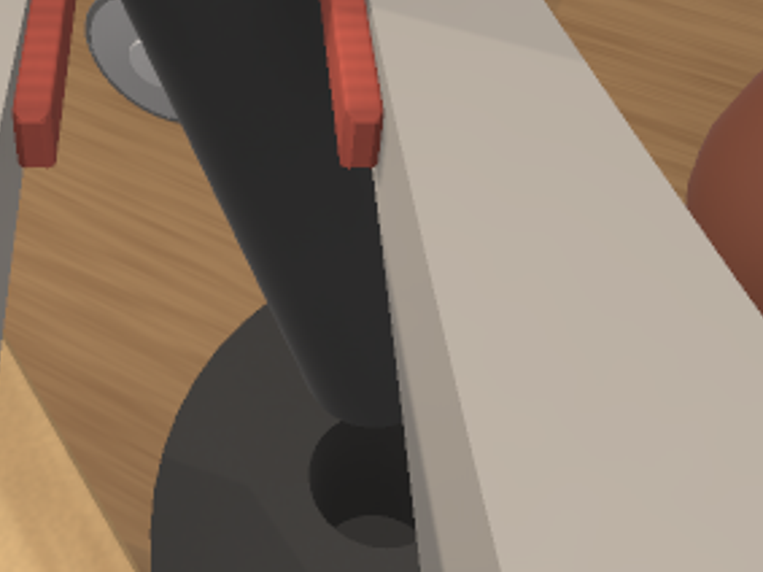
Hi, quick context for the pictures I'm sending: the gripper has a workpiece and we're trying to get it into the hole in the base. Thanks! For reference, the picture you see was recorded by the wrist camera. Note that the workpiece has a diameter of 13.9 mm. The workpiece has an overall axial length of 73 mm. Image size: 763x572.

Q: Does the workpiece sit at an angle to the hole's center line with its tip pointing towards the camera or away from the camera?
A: Away
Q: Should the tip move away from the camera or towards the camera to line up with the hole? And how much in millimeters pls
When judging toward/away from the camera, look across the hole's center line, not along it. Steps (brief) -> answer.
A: Tip at x=384, y=366, hole at x=380, y=477
Gap along the axis ≈ 18.2 mm
Pushed straight in, it lands at x=380, y=477
Its miss has a component of 0.0 px away from the camera
Scale that way ≈ 9.55 px/mm
Offset = 0.0 / 9.55 = 0.0 mm
Answer: 0.0 mm
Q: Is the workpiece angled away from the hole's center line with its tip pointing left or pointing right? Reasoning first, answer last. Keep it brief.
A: Tip at x=384, y=366
30 mm back along its center line: x=294, y=150
If it were straight, that would be at x=391, y=130
The difference has a component of 95.9 px left
At about 13.22 px/mm, that's 95.9 / 13.22 = 7.3 mm
Its rear end leans asin(7.3 / 30) = 14° that way, so its tip points right
Answer: Right
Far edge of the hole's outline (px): x=382, y=412
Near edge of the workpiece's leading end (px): x=383, y=417
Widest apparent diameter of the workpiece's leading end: 109 px
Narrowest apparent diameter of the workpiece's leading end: 97 px
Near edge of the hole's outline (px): x=378, y=547
